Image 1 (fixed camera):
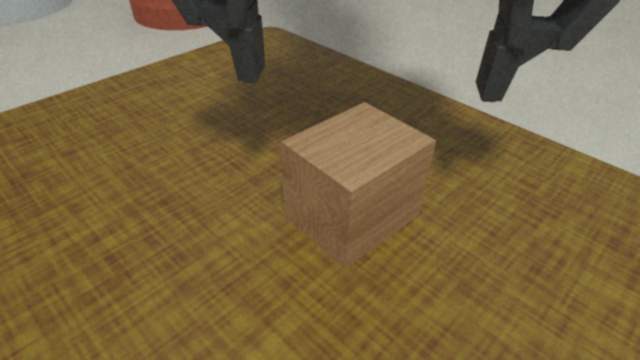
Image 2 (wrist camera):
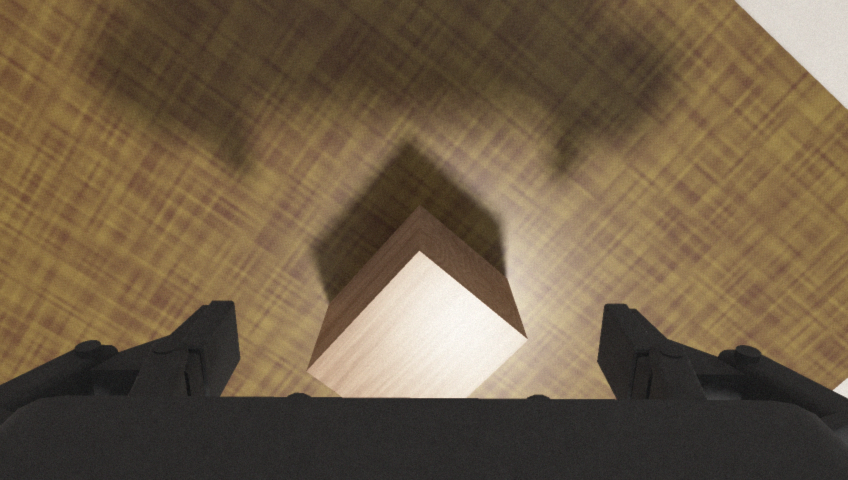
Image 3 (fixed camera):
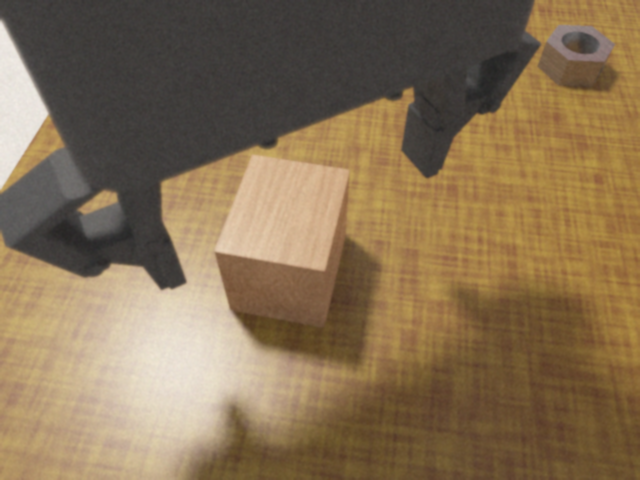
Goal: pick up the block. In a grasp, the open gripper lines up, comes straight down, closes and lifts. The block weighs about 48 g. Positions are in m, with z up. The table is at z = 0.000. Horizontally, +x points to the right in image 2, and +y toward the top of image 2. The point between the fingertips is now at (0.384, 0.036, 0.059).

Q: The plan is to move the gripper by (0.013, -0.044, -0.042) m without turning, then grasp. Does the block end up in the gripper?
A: No

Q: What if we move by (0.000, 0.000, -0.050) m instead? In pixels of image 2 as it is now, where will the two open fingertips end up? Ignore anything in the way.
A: (284, 254) and (555, 257)

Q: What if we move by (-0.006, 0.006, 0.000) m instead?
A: (208, 306) and (576, 309)

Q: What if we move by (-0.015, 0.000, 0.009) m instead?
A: (159, 350) and (545, 353)

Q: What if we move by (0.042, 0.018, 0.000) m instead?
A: (413, 261) and (789, 264)
